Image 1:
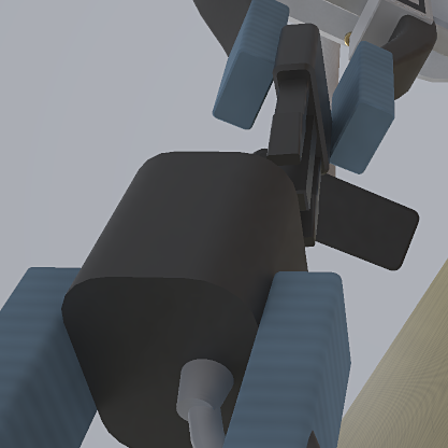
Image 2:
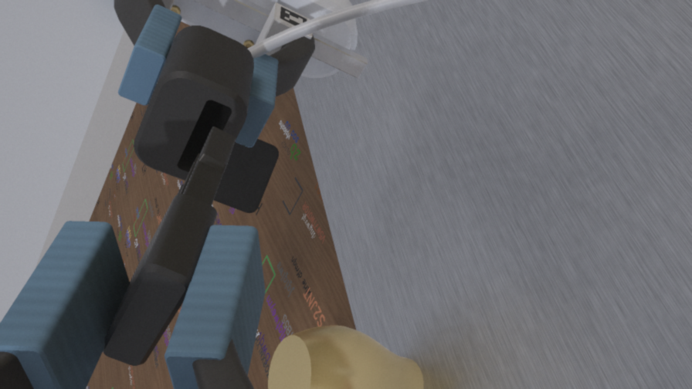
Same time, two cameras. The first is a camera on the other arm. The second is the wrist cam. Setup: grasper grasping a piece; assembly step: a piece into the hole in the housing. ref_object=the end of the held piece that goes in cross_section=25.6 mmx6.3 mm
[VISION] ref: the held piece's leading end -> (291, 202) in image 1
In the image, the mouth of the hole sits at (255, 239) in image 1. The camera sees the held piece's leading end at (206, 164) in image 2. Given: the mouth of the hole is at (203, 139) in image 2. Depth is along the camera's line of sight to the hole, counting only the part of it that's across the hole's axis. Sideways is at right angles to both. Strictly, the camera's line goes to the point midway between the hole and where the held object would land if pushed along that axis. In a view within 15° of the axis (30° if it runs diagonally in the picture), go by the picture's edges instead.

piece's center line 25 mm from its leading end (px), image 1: (300, 135)
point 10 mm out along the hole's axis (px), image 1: (267, 204)
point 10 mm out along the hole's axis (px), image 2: (199, 159)
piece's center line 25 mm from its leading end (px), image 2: (180, 229)
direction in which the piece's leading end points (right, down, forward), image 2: [0.05, -0.60, 0.79]
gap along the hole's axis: 24.8 mm
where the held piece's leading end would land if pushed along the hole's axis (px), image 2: (218, 113)
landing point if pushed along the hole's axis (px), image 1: (266, 285)
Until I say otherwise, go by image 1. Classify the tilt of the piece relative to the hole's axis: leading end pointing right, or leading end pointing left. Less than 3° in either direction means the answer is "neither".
right
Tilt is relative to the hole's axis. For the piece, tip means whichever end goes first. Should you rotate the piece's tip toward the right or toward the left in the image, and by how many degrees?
Toward the left, 6°
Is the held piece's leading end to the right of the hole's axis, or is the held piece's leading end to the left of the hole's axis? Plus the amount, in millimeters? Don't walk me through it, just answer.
4.2 mm right
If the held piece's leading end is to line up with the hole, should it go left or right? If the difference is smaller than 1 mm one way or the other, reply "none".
left
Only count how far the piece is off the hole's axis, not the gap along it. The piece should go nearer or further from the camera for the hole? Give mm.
Nearer, 9.4 mm.
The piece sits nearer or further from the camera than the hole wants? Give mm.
Further, 9.4 mm.
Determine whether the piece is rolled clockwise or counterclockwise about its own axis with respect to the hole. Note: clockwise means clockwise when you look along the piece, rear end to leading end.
clockwise
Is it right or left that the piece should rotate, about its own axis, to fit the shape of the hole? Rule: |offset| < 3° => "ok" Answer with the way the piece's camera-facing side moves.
ok
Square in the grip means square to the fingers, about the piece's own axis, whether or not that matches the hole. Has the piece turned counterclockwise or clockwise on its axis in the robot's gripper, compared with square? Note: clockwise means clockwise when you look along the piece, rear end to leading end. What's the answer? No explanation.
clockwise
